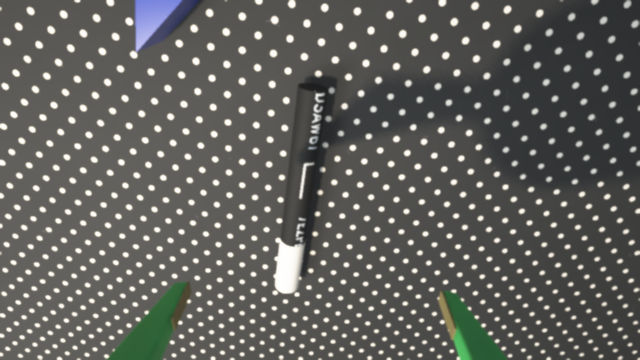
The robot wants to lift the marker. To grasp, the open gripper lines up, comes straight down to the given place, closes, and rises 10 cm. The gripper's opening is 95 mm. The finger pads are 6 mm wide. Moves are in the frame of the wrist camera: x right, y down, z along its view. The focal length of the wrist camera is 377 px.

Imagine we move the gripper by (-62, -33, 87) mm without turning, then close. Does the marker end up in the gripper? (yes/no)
no

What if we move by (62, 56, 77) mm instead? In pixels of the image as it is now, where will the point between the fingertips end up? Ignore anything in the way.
(421, 348)

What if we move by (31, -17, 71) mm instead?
(372, 224)

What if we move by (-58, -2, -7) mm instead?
(155, 292)

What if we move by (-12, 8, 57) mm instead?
(293, 275)

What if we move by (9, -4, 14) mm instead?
(336, 271)

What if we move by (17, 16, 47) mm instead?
(350, 296)
